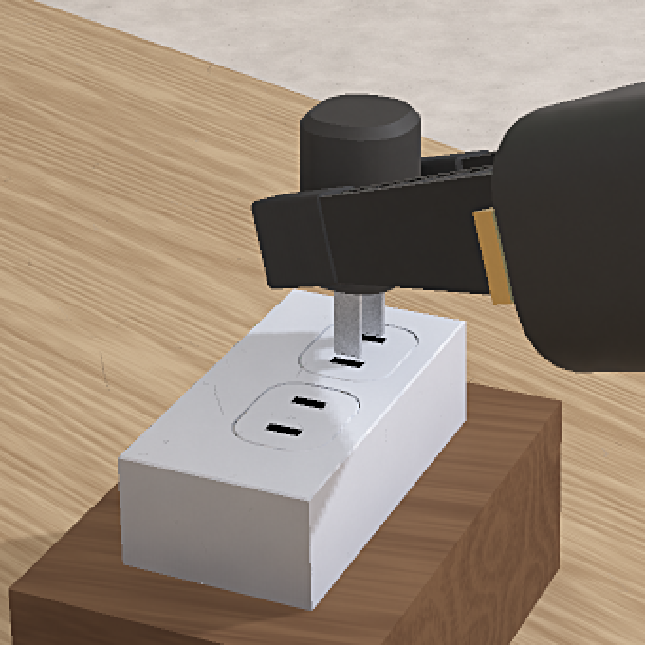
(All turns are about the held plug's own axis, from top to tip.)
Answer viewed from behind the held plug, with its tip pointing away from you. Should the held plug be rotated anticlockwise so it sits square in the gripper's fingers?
no
